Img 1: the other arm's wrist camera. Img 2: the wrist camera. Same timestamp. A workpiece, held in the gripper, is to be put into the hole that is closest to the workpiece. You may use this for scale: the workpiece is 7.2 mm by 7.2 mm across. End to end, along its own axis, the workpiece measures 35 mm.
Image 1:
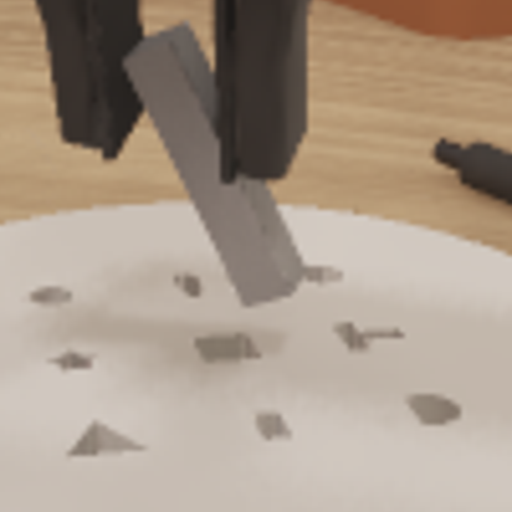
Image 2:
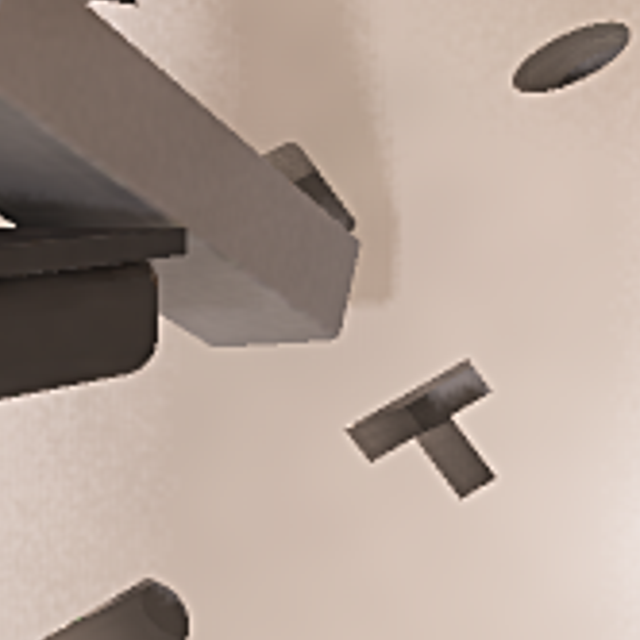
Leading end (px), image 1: (275, 287)
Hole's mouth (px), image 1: (226, 347)
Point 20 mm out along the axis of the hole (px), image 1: (229, 198)
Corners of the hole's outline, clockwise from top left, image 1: (190, 337), (246, 333), (262, 357), (204, 362)
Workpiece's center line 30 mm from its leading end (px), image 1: (172, 77)
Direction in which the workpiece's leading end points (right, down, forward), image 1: [0.44, 0.80, 0.40]
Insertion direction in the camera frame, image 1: [0.02, 0.88, 0.47]
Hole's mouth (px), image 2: (270, 212)
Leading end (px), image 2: (286, 291)
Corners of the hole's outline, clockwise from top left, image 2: (177, 197), (294, 138), (360, 227), (246, 287)
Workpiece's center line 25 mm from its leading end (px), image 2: (42, 112)
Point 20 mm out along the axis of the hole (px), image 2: (137, 210)
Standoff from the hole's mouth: 7.8 mm
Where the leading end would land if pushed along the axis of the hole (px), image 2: (327, 286)
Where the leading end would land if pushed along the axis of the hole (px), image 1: (273, 343)
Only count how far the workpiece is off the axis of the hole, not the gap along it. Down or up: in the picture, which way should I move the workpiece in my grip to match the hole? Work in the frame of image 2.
up
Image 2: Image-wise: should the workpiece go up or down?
Up
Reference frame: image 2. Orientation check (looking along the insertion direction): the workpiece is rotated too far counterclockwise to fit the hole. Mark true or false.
False
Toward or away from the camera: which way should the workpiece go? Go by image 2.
Away from the camera
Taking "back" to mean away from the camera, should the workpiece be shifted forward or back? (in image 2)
back
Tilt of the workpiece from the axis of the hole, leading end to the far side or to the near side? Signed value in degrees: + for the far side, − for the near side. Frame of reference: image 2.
-8
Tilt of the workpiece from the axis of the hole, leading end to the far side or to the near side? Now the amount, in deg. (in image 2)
Near side, 8°
